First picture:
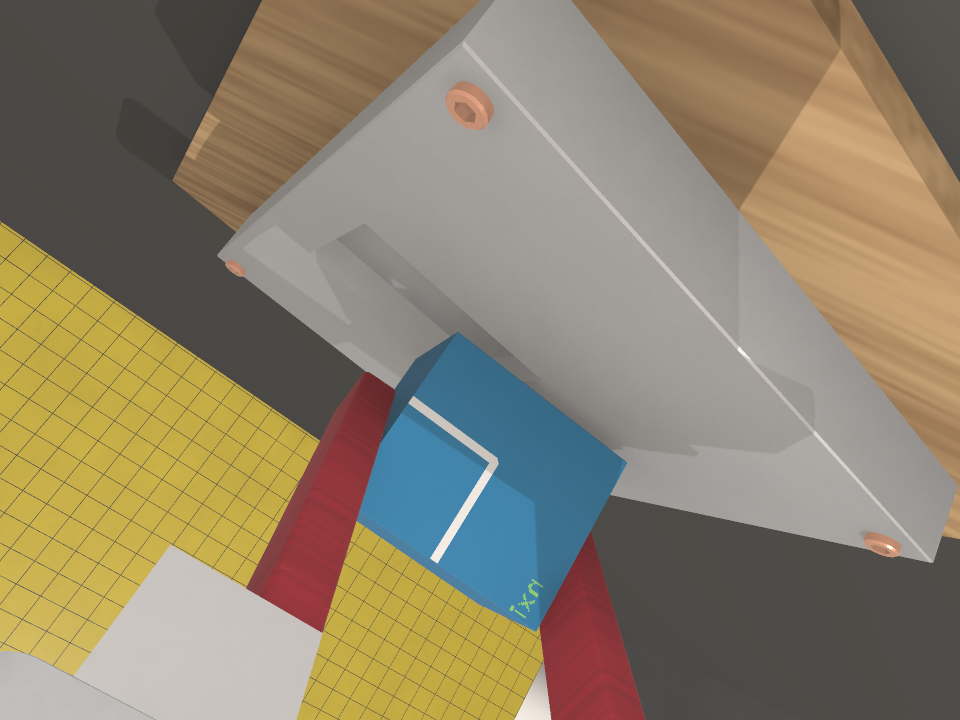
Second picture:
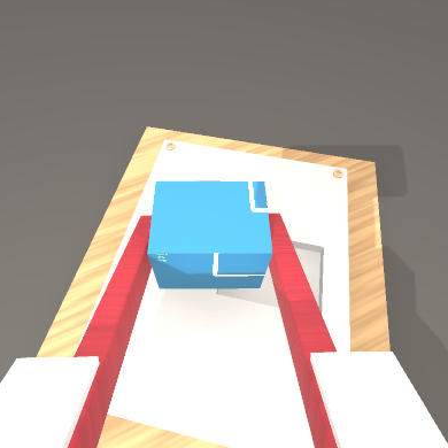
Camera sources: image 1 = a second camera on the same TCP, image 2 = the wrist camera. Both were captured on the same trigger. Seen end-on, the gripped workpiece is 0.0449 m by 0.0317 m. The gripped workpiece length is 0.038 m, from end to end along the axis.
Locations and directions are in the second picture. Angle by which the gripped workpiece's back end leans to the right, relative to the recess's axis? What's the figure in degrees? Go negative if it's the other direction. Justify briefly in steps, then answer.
Leading end at [209, 255]
30 mm back along its center line: [210, 224]
If it were straight, that would be at [208, 224]
The difference has a component of 2.1 px to the right
At about 2.46 px/mm, that's 2.1 / 2.46 = 0.9 mm
Its back end leans asin(0.9 / 30) = 2° that way, so its leading end points to the left
Answer: +2
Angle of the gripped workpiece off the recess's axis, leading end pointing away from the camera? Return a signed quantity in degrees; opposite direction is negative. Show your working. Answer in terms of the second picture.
If it were straight, the gripped workpiece would be seen about 24° from end-on
It's seen about 23° from end-on
Its back end leans 24 - 23 = 1° nearer to the camera, so its leading end points further from the camera
Answer: +1
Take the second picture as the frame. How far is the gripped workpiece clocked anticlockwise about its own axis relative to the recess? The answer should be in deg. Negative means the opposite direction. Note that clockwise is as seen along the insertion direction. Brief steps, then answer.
Across its leading end, its midline runs from [162, 255] to [256, 255]
Matched to the recess, that would run from [164, 245] to [256, 265]
So it's rolled about 13° anticlockwise
Answer: +13
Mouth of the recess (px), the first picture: [420, 315]
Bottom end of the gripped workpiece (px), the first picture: [514, 407]
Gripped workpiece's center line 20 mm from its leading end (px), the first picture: [467, 482]
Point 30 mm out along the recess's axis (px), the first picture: [338, 436]
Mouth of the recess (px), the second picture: [272, 269]
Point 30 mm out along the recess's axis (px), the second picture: [281, 240]
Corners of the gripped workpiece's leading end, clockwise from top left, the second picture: [165, 225], [254, 225], [259, 288], [159, 289]
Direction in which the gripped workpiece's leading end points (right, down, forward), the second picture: [-0.03, 0.60, 0.80]
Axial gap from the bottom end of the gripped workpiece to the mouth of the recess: 2.2 mm
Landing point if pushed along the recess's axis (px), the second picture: [209, 257]
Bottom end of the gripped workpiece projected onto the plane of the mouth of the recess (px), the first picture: [519, 398]
